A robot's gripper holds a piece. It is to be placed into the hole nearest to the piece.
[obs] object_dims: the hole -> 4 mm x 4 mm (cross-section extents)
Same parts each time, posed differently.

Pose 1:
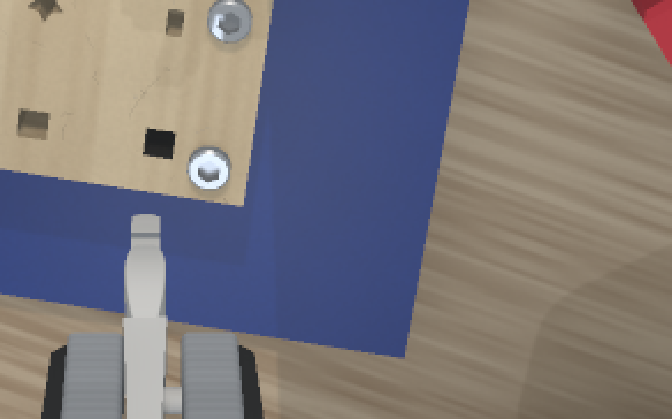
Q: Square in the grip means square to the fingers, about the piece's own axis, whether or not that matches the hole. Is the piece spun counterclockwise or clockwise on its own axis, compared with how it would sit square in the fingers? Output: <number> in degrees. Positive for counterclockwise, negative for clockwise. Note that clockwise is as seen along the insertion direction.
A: 0
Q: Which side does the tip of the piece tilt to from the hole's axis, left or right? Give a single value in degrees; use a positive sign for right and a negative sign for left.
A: -6
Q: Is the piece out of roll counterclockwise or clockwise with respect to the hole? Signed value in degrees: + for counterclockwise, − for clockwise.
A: 7
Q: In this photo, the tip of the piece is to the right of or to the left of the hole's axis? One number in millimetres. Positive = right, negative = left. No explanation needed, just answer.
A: 0.2

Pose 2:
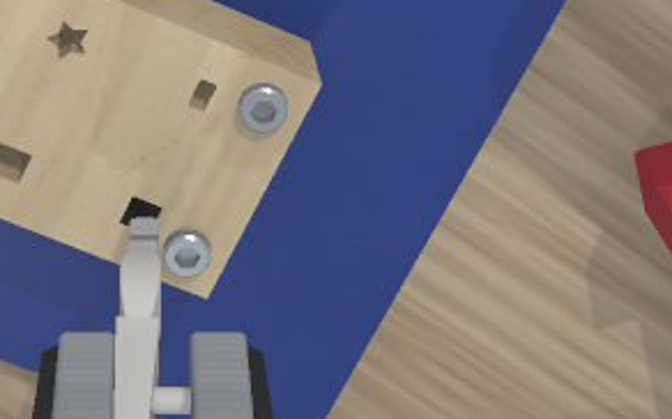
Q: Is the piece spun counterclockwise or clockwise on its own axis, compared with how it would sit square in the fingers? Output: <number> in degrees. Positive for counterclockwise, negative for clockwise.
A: 0
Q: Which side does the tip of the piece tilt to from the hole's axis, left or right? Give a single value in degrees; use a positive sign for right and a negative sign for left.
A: 3
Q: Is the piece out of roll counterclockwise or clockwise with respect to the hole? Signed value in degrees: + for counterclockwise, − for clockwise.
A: 25
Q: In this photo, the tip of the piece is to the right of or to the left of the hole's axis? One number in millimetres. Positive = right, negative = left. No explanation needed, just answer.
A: 0.5

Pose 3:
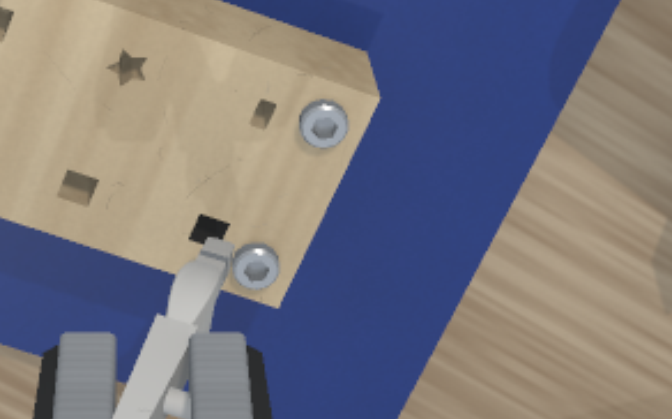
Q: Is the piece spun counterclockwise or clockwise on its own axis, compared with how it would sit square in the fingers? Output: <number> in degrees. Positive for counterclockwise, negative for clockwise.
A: -9
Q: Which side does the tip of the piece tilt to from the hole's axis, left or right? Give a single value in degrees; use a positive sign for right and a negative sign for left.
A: 16
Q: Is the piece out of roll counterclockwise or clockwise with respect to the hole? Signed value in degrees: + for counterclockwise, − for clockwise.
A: 13
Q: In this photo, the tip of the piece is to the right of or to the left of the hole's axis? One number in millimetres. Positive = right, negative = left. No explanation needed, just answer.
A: 1.6

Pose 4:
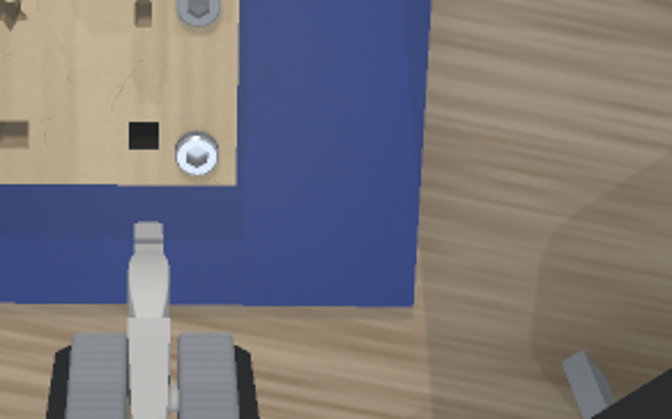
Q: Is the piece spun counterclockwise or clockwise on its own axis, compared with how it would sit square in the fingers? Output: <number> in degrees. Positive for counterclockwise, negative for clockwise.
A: 0
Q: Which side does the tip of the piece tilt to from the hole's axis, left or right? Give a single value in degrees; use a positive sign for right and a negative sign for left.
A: -1
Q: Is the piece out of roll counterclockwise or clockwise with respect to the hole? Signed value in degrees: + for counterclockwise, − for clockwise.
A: 0
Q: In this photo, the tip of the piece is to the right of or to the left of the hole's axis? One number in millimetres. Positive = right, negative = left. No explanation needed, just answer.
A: 1.1
